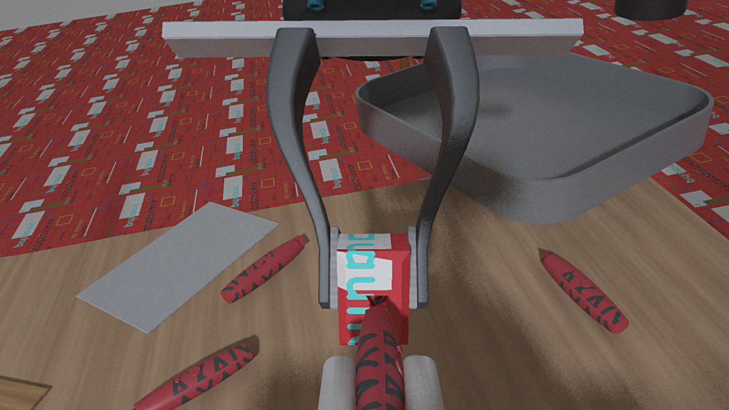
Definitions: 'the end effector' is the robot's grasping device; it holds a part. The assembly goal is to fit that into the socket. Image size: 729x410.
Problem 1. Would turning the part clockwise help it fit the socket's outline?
Yes.
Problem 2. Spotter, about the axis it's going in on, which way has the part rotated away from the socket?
Counterclockwise
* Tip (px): (377, 310)
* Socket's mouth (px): (377, 302)
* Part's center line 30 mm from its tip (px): (379, 377)
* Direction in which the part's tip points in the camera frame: [0.01, -0.33, 0.95]
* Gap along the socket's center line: 8.2 mm
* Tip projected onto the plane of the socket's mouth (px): (377, 296)
